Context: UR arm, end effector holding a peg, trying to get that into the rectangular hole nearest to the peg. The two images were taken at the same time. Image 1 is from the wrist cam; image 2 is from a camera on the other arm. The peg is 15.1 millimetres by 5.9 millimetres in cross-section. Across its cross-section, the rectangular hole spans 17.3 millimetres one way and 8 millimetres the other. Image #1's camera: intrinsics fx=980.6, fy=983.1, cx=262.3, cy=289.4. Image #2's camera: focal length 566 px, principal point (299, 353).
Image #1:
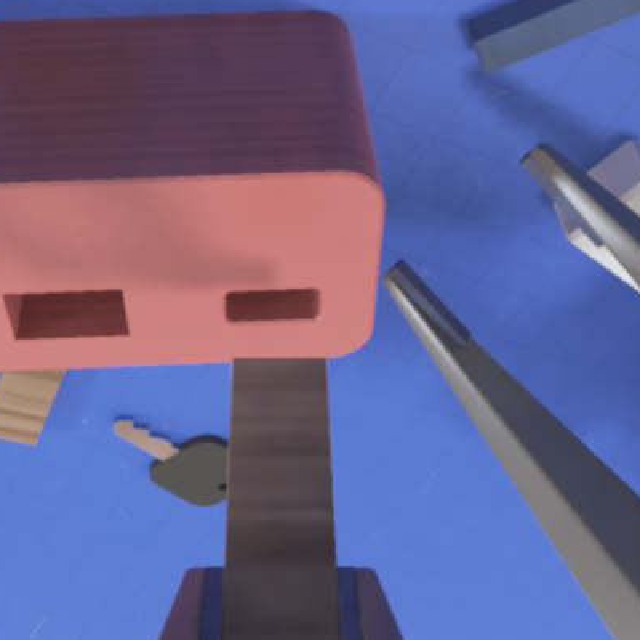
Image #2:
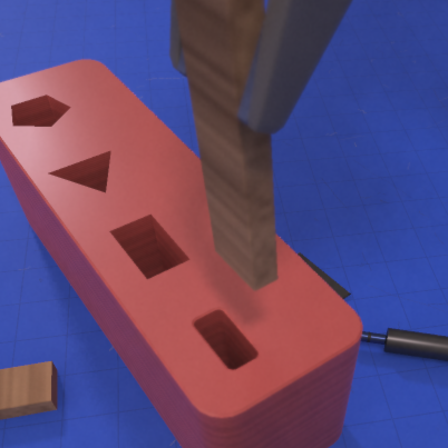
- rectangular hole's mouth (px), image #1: (272, 307)
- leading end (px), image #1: (279, 369)
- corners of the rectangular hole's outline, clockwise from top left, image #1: (223, 293), (321, 289), (320, 320), (225, 324)
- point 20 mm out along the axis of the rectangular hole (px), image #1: (278, 394)
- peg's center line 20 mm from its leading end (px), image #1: (279, 475)
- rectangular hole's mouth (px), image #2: (225, 337)
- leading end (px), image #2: (245, 264)
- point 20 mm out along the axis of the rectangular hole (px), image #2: (218, 277)
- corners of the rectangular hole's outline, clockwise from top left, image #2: (191, 321), (220, 306), (261, 354), (230, 371)
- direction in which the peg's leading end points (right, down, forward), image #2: [0.00, 0.61, 0.79]
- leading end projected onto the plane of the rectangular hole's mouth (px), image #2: (249, 324)
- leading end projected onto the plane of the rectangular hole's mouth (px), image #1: (273, 281)
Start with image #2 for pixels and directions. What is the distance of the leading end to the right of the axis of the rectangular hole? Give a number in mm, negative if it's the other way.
6
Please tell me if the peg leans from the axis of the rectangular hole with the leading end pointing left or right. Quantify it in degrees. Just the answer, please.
2° right
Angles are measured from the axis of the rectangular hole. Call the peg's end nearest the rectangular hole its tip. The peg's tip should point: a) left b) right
a
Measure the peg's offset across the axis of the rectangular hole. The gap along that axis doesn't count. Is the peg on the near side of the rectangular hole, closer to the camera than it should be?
No
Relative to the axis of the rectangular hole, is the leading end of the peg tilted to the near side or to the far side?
near side
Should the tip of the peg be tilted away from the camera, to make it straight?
Yes
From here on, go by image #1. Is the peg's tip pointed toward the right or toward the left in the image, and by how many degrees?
Toward the right, 3°
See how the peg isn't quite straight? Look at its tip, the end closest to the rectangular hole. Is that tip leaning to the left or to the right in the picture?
Right
